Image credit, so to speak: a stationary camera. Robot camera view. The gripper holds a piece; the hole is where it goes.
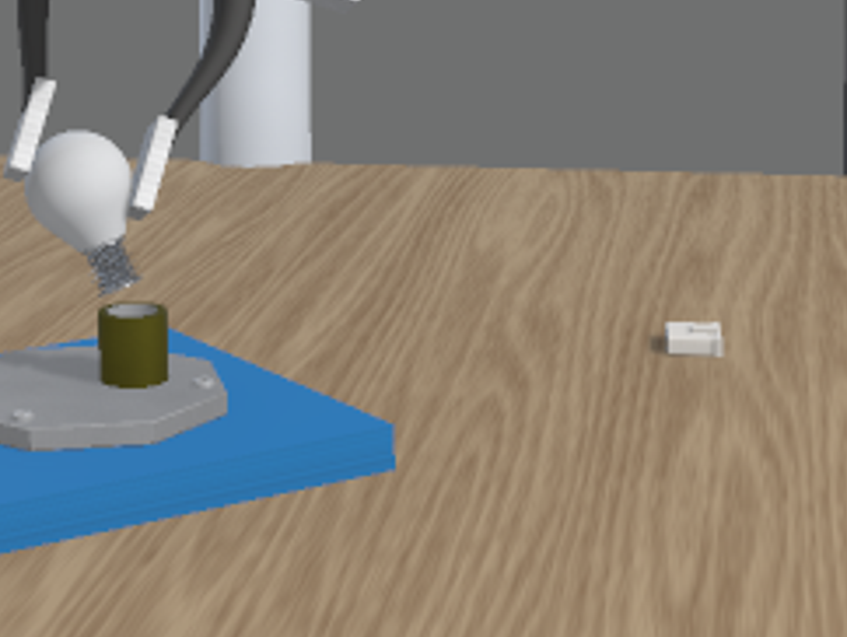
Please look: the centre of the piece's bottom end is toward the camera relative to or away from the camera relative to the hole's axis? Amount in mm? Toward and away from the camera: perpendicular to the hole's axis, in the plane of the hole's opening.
Unclear from this view: probably between 14.0 mm toward and 4.0 mm away. A closer look or another angle would help.
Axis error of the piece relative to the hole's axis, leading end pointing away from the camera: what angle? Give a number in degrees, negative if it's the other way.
-11.0
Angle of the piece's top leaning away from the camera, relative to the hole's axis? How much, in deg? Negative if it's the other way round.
11.0
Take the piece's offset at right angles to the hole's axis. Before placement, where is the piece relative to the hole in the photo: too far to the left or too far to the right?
It's too far to the left.
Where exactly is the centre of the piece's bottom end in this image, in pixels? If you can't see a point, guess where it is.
x=120, y=288
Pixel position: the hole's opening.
x=132, y=310
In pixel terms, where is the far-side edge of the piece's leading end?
x=122, y=286
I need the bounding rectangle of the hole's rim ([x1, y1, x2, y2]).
[107, 304, 157, 316]
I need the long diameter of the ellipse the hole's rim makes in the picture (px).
50 px
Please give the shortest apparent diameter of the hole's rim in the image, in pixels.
13 px
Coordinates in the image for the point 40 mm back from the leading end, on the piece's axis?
x=68, y=159
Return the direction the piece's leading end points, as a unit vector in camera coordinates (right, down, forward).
[0.38, 0.92, -0.04]
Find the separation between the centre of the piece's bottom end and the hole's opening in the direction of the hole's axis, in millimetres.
7.0 mm
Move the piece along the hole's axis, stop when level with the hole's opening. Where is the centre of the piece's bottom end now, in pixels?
x=121, y=312
